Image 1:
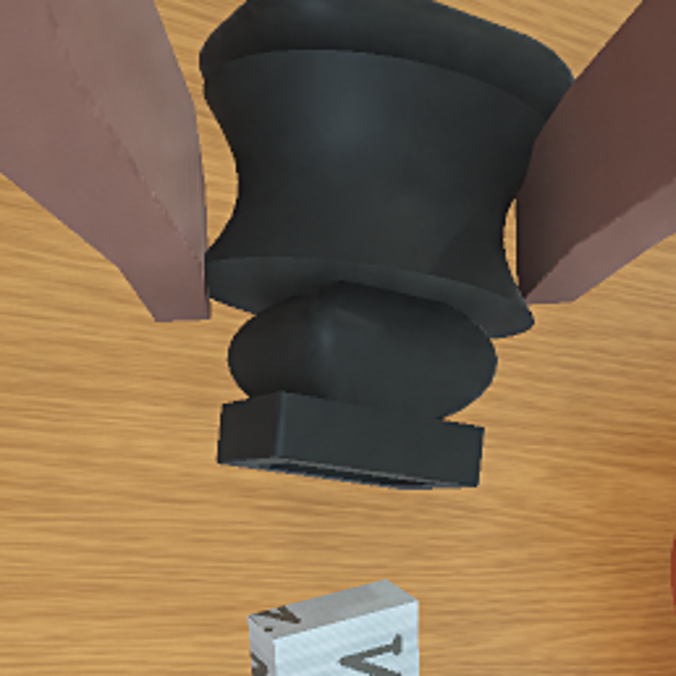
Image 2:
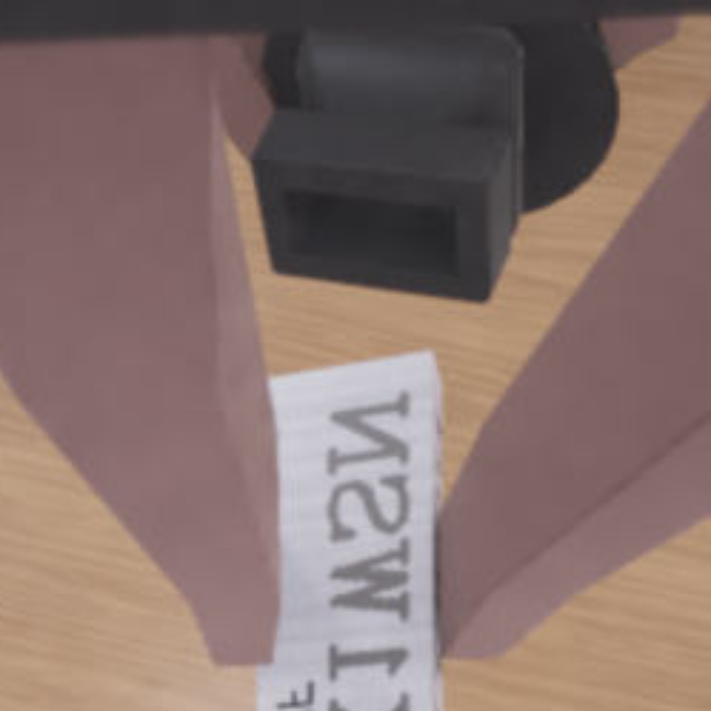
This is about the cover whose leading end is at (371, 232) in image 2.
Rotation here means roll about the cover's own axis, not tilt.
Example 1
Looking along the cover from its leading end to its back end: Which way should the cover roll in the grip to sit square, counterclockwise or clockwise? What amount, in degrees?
counterclockwise, 27.0°
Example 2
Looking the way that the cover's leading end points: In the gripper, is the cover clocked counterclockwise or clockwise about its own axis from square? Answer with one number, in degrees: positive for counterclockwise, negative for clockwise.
27.0
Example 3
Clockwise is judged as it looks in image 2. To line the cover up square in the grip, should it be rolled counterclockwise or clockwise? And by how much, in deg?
counterclockwise, 27.0°
